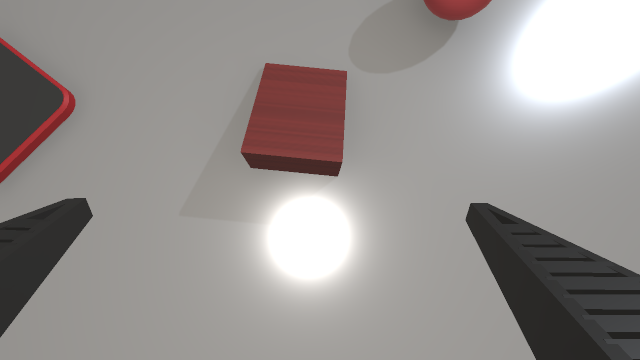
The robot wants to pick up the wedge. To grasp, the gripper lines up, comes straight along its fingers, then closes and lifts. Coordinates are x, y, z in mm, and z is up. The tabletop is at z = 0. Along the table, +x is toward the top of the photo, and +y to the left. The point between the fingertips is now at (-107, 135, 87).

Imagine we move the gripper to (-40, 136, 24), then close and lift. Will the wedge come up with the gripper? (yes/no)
no

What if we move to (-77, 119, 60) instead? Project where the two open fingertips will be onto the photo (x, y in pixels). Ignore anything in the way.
(197, 136) and (468, 140)

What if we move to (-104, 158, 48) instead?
(98, 216) and (362, 219)

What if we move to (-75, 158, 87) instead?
(27, 92) and (379, 99)
